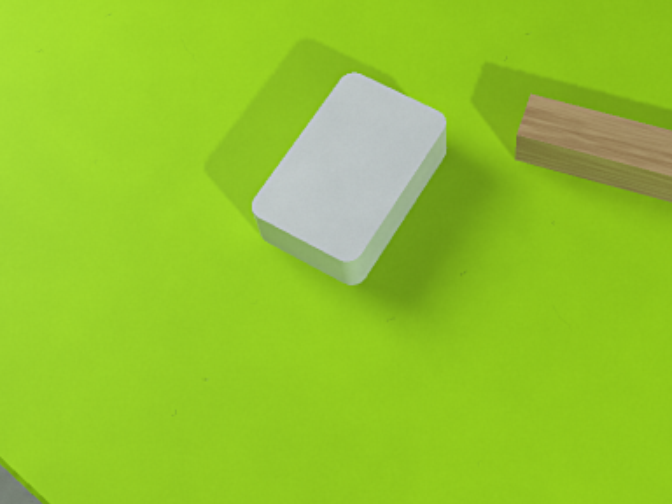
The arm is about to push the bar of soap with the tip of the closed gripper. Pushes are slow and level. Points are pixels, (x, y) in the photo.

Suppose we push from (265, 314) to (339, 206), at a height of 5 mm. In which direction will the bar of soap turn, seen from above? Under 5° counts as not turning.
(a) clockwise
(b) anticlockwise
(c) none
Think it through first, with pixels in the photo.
In the photo, it goes mostly up.
The center of mass is at (352, 176). Projected to the push's height, it's at (354, 184).
The push's line passes through the center of mass.
Pushing up, through the center of mass, slides it with almost no turn.
Answer: c
